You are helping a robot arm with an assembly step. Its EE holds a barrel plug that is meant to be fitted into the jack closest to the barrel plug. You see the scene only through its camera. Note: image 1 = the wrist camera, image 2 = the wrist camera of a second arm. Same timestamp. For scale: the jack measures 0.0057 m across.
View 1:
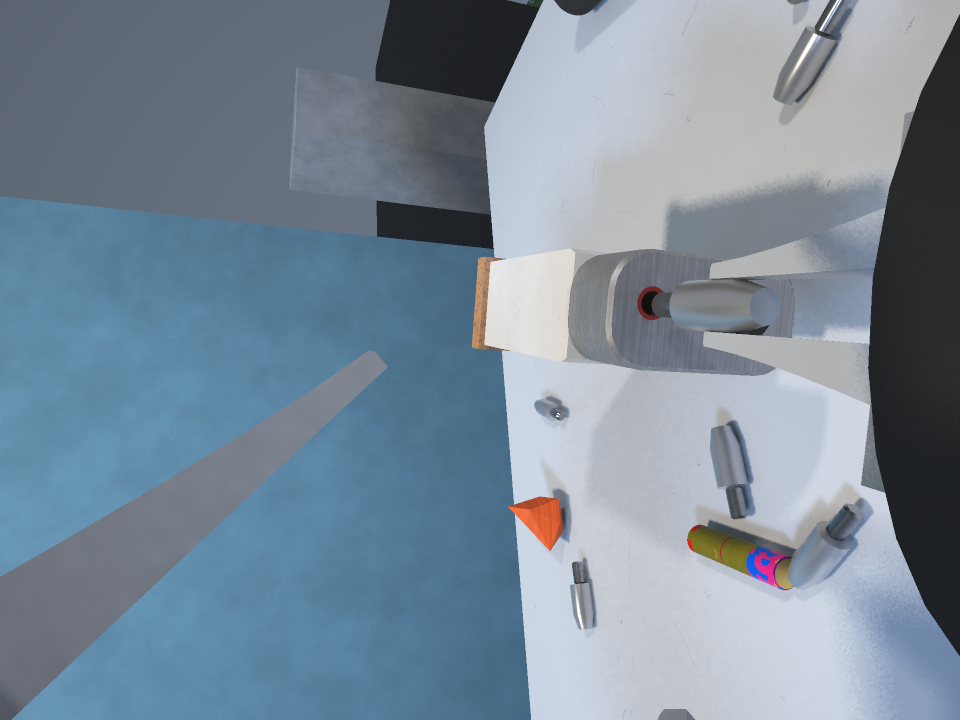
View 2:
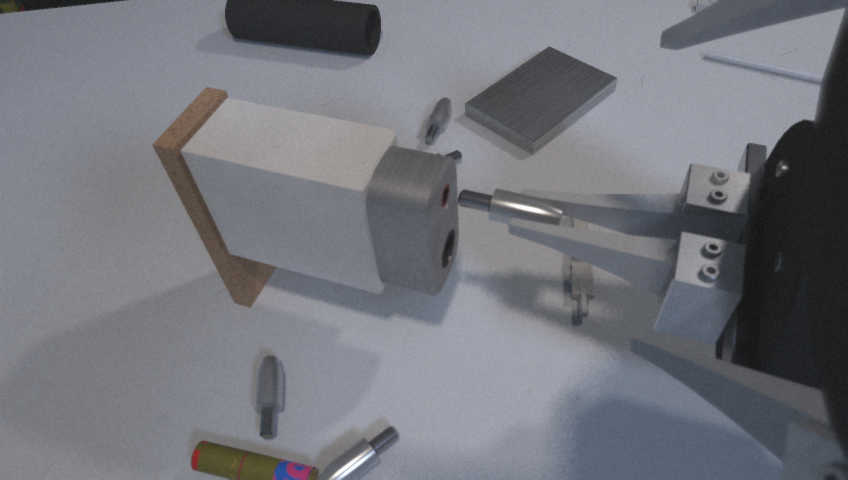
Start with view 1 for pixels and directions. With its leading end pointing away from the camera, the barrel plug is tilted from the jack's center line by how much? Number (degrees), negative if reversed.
0
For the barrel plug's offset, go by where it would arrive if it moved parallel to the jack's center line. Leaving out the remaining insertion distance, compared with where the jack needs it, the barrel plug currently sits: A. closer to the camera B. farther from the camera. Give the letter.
A
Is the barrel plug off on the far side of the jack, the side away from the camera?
No
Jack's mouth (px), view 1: [652, 303]
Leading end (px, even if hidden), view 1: [660, 305]
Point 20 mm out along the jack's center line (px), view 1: [707, 304]
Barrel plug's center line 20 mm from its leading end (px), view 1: [719, 305]
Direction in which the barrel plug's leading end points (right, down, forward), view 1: [-0.31, -0.09, 0.95]
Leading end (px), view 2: [459, 197]
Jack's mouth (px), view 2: [445, 195]
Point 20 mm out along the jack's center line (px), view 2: [505, 208]
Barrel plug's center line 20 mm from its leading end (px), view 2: [521, 210]
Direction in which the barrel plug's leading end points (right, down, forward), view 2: [-0.94, -0.23, 0.26]
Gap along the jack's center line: 0.50 cm
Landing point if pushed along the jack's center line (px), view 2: [444, 193]
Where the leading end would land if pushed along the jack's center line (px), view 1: [648, 304]
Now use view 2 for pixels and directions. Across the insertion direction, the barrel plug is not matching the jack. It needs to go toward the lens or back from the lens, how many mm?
Back from the lens, 1.1 mm.
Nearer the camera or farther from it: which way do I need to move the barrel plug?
Farther from it.
